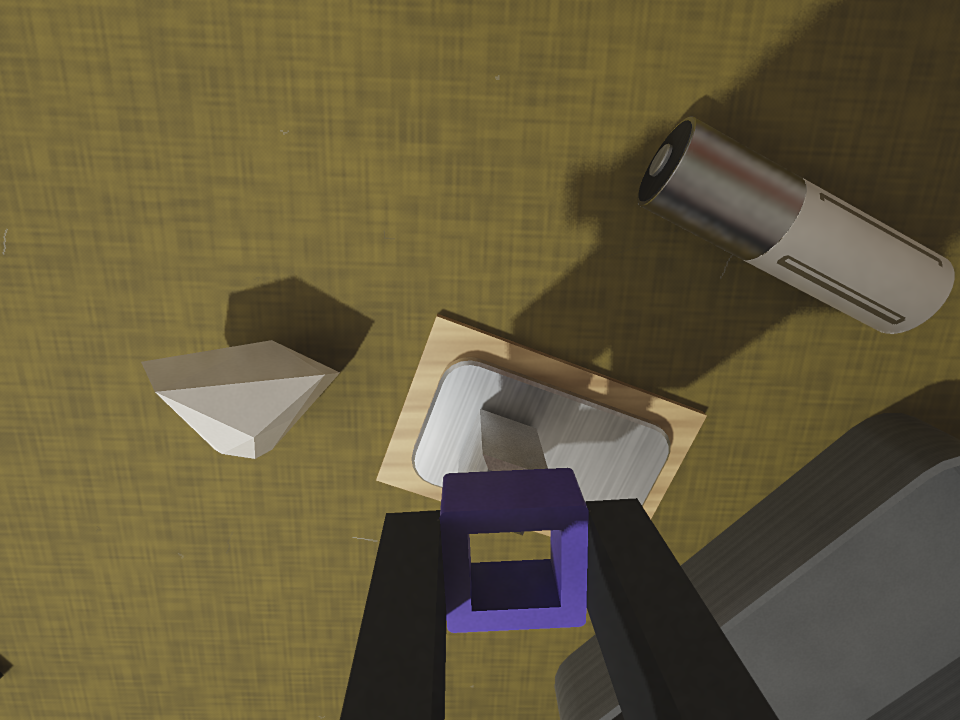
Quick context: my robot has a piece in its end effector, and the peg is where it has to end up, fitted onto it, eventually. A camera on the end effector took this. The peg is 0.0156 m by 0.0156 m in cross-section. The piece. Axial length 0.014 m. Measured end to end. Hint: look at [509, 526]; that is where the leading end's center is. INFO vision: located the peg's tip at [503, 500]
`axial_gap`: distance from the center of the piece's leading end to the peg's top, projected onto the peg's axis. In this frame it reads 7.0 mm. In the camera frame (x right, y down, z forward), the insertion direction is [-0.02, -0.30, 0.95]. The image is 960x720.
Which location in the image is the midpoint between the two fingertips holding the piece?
[513, 551]

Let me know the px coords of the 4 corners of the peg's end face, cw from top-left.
[488, 469], [539, 486], [518, 530], [468, 514]

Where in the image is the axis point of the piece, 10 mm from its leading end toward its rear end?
[513, 558]

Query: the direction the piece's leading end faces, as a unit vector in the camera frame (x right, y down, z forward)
[-0.02, -0.30, 0.95]

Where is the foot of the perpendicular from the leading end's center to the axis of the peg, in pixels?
[505, 519]

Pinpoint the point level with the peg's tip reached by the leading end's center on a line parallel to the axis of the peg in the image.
[507, 507]

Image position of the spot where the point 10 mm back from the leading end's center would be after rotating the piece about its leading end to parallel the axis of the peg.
[513, 558]

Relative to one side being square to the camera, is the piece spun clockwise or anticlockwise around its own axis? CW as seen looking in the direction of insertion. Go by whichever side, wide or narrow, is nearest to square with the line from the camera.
Clockwise

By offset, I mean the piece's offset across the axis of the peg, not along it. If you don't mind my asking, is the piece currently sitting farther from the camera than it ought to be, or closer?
farther

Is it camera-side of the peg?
No.

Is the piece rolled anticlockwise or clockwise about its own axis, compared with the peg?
Anticlockwise

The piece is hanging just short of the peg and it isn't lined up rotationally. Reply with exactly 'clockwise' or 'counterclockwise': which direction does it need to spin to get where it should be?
clockwise

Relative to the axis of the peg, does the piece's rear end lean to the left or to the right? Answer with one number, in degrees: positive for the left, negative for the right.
0.0
